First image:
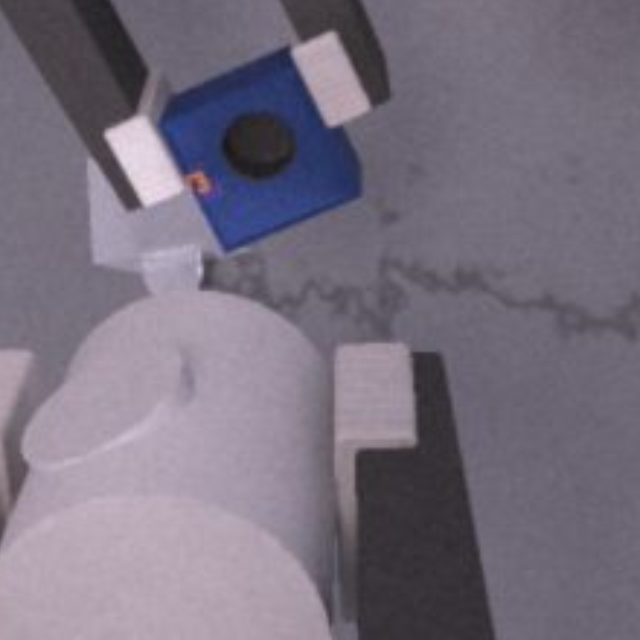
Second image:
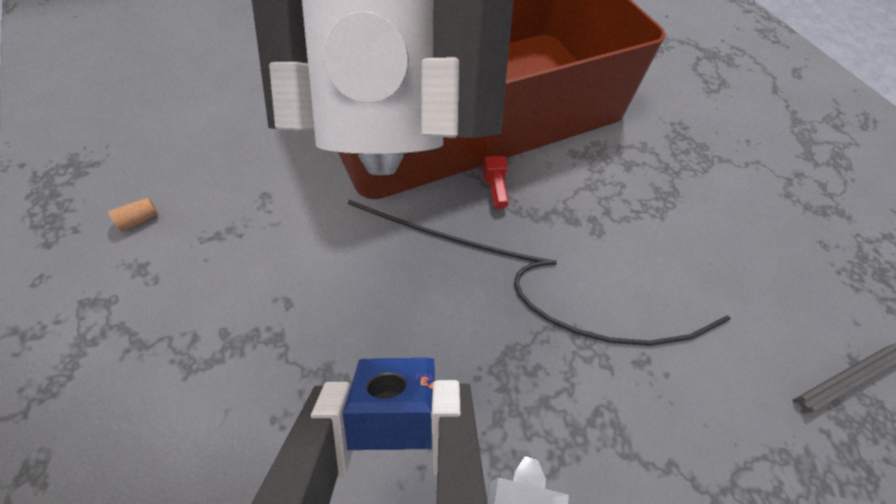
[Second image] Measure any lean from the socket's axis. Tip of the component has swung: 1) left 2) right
1
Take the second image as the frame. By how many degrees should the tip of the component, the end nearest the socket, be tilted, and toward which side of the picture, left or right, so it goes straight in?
2° to the right
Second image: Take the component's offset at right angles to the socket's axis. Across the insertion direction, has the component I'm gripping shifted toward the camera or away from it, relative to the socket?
It has shifted away from the camera.
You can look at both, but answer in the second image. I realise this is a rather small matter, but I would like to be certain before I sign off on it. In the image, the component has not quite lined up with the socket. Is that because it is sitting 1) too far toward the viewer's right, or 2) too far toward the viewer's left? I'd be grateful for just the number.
1
